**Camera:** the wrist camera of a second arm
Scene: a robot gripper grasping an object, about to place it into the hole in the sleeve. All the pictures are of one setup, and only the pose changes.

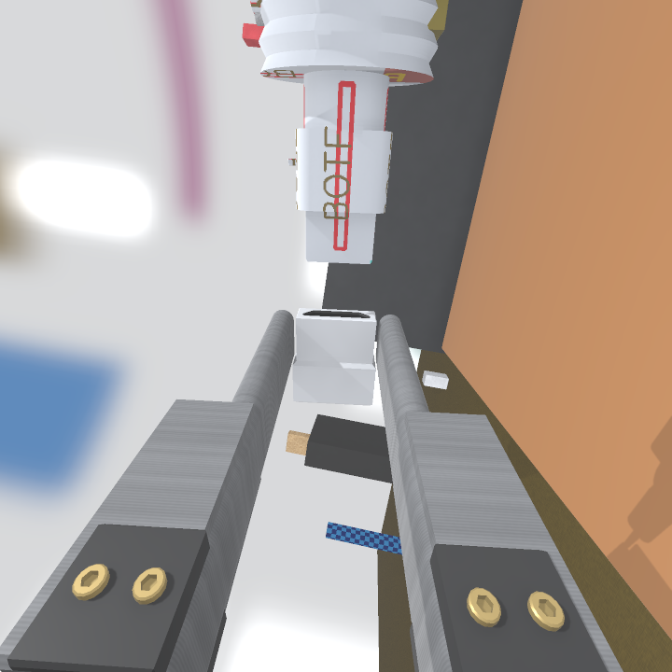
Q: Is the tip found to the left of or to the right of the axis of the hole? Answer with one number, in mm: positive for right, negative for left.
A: 0.0

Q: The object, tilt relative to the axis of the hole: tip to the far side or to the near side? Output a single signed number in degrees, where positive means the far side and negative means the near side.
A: -0.2

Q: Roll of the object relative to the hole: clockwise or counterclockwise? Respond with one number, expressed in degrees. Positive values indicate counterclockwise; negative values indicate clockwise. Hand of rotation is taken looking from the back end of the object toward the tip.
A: 0.0
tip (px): [338, 261]
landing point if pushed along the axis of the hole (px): [336, 313]
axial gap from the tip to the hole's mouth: 20.8 mm

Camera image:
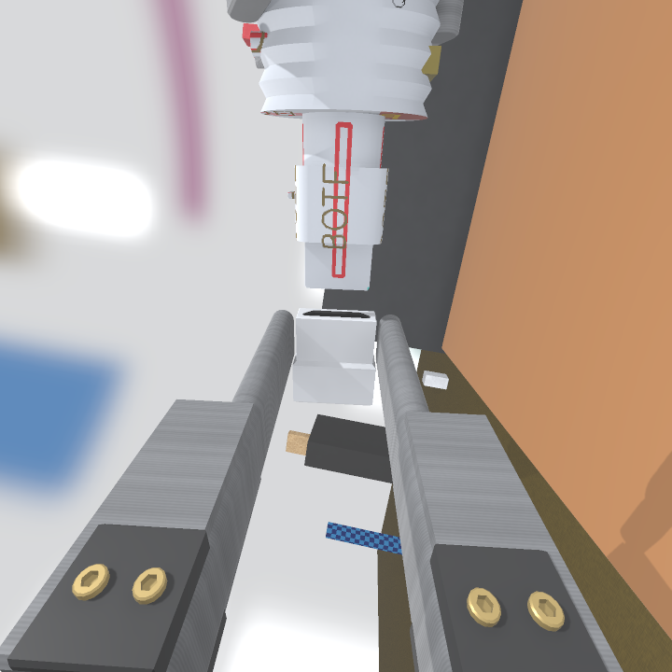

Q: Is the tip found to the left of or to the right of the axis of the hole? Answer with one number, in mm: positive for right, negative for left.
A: -0.2

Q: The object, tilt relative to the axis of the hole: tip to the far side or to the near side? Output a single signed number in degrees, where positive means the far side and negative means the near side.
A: 0.0

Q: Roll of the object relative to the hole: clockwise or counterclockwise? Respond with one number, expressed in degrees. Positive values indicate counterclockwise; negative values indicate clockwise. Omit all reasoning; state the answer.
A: 0.0
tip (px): [337, 287]
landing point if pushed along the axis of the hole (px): [335, 314]
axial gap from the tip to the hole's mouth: 10.9 mm
